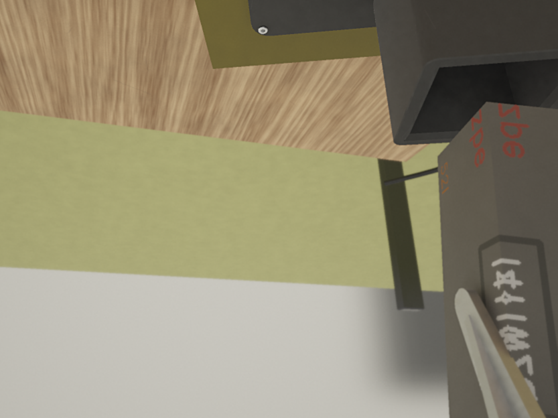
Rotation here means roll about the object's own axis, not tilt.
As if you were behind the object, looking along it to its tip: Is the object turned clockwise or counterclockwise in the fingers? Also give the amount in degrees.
0°
